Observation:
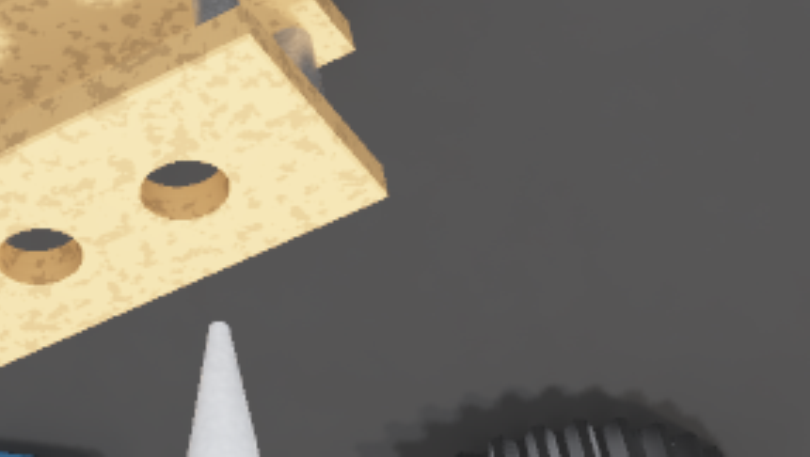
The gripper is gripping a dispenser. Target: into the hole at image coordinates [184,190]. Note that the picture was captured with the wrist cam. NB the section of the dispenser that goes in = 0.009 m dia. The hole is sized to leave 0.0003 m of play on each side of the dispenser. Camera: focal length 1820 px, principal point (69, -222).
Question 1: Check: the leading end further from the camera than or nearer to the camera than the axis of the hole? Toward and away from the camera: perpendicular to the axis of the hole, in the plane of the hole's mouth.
nearer
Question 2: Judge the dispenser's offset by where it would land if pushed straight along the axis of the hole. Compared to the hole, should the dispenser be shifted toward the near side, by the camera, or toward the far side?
Toward the far side, 8 mm.
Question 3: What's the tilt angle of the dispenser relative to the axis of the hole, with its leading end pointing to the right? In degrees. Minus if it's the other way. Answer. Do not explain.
+5
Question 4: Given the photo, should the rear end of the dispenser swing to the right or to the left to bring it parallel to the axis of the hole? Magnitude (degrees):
right, 5°
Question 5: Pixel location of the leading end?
(219, 327)
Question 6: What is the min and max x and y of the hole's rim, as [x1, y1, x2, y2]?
[139, 160, 229, 220]
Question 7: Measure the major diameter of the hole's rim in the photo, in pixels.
91 px
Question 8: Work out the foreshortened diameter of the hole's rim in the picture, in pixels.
59 px
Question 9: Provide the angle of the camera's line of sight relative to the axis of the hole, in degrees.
50°
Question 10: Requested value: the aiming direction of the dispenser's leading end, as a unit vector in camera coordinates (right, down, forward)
[0.04, -0.60, 0.80]
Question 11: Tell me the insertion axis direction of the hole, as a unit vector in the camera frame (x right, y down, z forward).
[-0.04, -0.61, 0.79]
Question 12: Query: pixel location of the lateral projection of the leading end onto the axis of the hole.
(207, 382)
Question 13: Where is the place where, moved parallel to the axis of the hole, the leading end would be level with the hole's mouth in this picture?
(194, 136)
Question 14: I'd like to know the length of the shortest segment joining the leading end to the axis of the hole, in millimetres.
9 mm
